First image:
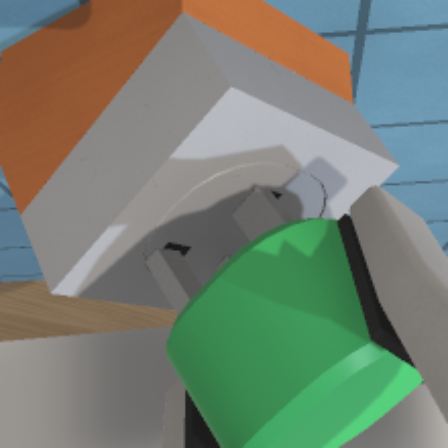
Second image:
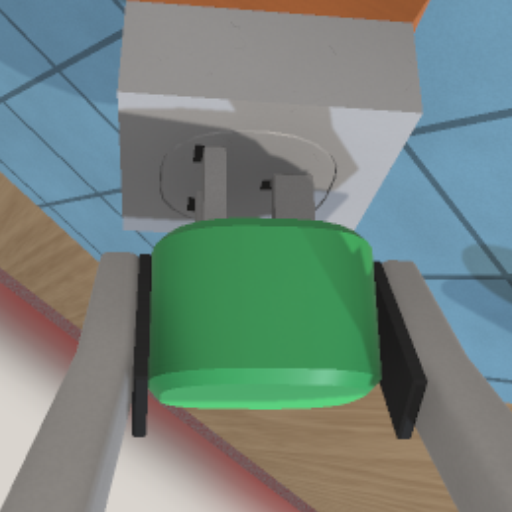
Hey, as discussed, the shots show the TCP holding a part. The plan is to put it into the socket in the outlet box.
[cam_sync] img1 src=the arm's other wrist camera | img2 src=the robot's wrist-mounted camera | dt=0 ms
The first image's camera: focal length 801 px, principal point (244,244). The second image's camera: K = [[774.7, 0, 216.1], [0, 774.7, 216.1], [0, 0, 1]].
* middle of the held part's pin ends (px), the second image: (255,175)
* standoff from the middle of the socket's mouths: 1.4 mm
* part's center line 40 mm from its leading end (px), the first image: (339,388)
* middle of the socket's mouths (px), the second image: (245,183)
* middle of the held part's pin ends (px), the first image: (225,226)
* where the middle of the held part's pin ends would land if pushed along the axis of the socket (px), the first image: (222,220)
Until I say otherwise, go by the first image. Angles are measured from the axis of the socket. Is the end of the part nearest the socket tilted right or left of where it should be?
left
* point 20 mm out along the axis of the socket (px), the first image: (282,305)
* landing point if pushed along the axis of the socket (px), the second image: (255,169)
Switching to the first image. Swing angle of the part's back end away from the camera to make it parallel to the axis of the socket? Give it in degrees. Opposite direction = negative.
-5
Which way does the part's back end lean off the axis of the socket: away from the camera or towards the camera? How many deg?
away, 5 degrees
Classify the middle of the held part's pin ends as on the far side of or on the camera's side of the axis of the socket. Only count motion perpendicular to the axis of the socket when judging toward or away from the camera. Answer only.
camera's side
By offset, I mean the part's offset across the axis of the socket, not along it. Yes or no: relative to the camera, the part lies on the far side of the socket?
No
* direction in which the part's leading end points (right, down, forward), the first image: [-0.52, -0.73, 0.44]
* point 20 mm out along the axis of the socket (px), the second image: (245,271)
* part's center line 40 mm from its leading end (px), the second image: (259,373)
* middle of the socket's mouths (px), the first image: (239,230)
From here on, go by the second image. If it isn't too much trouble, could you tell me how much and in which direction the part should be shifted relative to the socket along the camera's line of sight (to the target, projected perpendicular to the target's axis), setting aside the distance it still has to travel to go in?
6.2 mm away from the camera
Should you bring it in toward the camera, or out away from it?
Out away from it
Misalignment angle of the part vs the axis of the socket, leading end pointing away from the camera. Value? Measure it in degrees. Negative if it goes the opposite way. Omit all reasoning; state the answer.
-7
